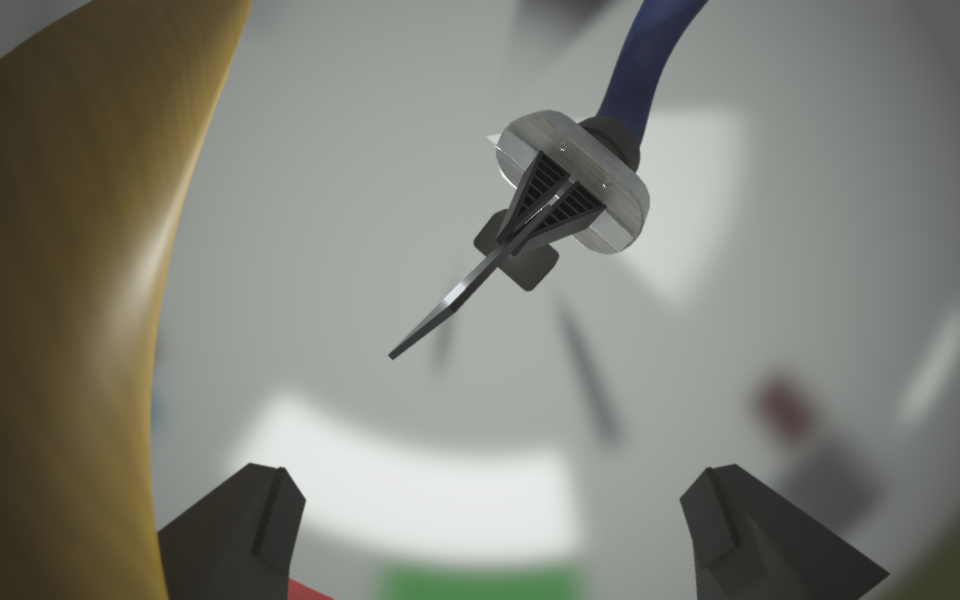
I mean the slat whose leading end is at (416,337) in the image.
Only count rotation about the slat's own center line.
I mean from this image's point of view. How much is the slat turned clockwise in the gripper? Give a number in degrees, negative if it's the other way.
9
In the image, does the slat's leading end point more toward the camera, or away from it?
toward
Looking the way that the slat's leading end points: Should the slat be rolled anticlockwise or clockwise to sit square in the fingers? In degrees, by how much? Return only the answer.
9° clockwise
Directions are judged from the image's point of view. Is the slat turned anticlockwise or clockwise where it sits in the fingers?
clockwise
